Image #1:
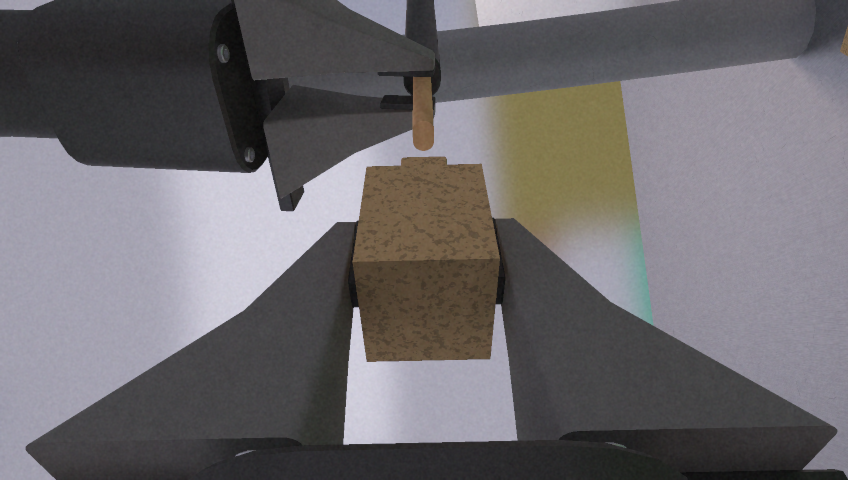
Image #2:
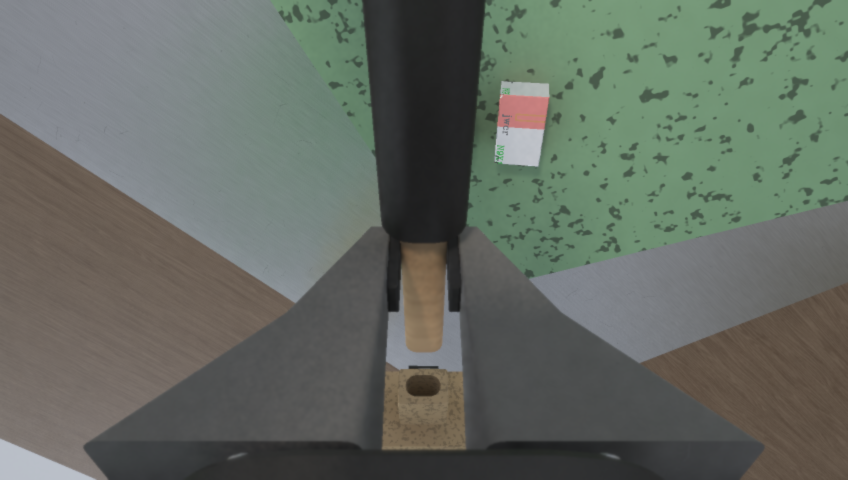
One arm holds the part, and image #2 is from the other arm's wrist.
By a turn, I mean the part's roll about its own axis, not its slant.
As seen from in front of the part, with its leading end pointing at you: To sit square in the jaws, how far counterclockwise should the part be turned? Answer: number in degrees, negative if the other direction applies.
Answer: 0.0
